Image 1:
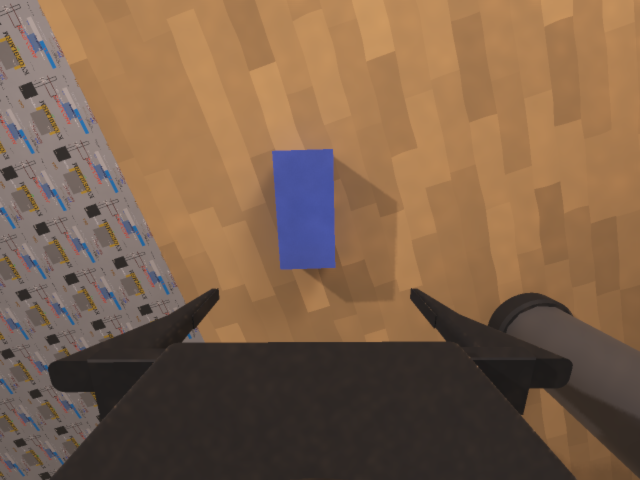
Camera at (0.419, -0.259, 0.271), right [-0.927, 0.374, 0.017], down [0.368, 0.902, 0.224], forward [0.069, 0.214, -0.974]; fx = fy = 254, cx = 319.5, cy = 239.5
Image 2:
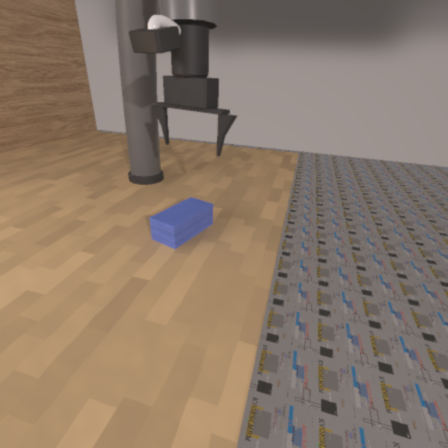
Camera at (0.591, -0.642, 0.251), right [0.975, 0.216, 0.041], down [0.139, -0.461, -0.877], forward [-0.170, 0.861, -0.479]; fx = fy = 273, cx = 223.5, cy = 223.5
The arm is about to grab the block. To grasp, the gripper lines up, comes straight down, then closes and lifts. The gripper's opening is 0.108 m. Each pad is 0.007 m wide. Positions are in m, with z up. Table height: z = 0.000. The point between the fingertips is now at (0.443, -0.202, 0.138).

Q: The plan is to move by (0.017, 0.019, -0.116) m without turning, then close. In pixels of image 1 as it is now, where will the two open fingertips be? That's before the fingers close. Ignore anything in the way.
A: (255, 267) and (360, 267)

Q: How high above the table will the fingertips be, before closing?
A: 0.023 m

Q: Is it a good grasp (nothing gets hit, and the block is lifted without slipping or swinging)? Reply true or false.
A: false

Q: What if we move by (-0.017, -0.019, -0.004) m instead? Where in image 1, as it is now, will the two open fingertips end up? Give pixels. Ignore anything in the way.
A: (234, 250) and (426, 251)

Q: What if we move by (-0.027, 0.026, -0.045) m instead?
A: (289, 284) and (432, 284)
